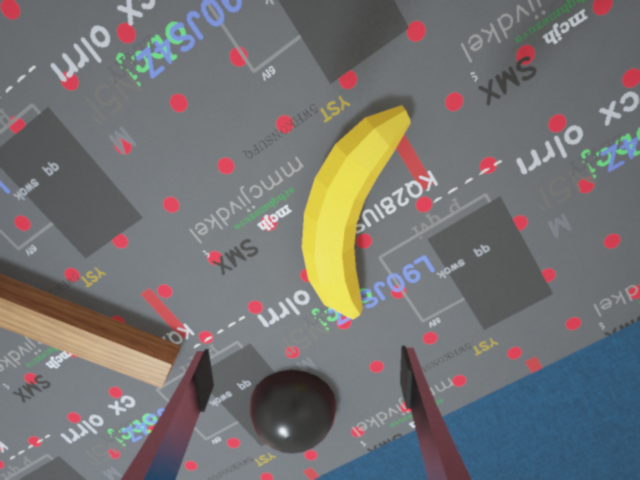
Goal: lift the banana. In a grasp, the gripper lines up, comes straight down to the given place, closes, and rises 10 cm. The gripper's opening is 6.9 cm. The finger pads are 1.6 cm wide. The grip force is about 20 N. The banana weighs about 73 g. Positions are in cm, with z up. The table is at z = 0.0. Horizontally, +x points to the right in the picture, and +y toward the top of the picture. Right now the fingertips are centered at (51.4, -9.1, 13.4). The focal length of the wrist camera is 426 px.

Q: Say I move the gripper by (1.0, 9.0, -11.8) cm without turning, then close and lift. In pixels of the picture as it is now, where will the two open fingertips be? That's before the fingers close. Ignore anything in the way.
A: (268, 96) and (394, 92)

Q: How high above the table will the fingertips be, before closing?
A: 1.6 cm

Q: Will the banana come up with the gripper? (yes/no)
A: no

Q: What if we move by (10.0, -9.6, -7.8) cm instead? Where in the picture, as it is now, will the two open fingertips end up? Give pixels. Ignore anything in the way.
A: (420, 418) and (533, 416)

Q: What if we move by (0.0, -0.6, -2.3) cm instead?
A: (226, 345) and (390, 342)

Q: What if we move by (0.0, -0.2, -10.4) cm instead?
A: (255, 259) and (371, 256)
